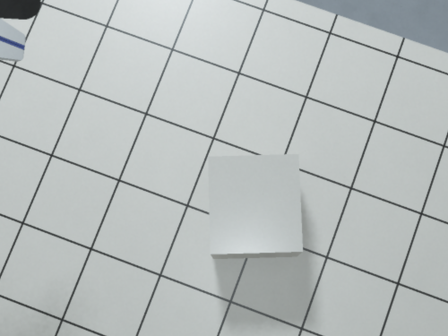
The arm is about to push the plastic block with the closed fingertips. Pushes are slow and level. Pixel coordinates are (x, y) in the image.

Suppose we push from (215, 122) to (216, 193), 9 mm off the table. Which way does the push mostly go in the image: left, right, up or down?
down

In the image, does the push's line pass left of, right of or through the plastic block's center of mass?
Left of it

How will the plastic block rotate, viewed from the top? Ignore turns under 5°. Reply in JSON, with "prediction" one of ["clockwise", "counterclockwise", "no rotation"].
{"prediction": "counterclockwise"}
